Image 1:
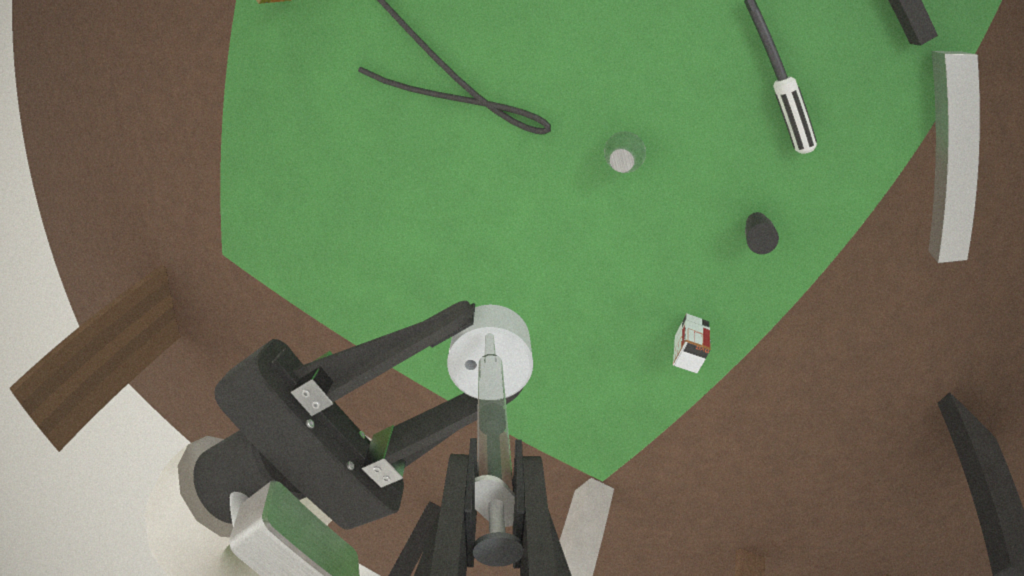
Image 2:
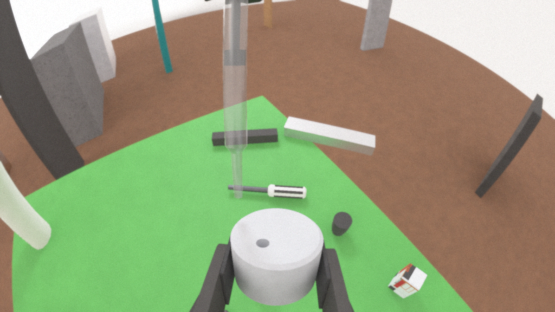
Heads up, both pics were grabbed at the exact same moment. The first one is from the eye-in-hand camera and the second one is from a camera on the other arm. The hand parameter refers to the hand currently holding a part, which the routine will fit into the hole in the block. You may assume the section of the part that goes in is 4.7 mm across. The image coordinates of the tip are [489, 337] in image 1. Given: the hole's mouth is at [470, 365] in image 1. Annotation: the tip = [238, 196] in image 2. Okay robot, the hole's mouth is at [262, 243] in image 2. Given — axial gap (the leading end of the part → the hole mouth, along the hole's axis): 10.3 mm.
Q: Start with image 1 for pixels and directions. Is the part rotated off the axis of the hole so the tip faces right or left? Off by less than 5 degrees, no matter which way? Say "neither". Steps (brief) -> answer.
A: Tip at [489, 337]
50 mm back along its center line: [491, 403]
If it were straight, that would be at [486, 408]
The difference has a component of 4.6 px right
At about 3.12 px/mm, that's 4.6 / 3.12 = 1.5 mm
Its back end leans asin(1.5 / 50) = 2° that way, so its tip points left
Answer: neither

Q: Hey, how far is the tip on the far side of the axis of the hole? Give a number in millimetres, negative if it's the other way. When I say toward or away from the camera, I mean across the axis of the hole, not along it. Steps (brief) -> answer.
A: Image 1: tip at [489, 337], hole at [470, 365]
Image 2: tip at [238, 196], hole at [262, 243]
Let g be the gap along the axis, d the offset away from image 1's camera, and s the offset to the right in image 1
s ≈ 7.3 mm
In image 1 it looks -12.5 mm out along the axis: 0.52 g + 0.85 d - 0.03 s = -12.5
In image 2 it looks 20.5 mm out along the axis: 0.73 g - 0.45 d + 0.52 s = 20.5
Solving: g = 10.1 mm, d = -20.7 mm
Answer: -20.7

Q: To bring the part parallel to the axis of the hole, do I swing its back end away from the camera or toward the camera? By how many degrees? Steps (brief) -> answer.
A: If it were straight, the part would be seen about 28° from end-on
It's seen about 25° from end-on
Its back end leans 28 - 25 = 3° toward the camera, so its tip points away from the camera
Answer: 3 degrees away

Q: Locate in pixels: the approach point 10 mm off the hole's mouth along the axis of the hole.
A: [469, 376]

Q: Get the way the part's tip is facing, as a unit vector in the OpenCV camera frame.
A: [-0.06, -0.33, 0.94]

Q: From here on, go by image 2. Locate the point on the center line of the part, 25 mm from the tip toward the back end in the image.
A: [236, 142]

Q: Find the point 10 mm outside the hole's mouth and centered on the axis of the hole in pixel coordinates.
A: [262, 224]

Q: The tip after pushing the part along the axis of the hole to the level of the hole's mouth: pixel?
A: [239, 214]

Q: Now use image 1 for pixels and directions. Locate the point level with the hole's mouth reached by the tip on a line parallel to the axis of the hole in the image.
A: [490, 326]
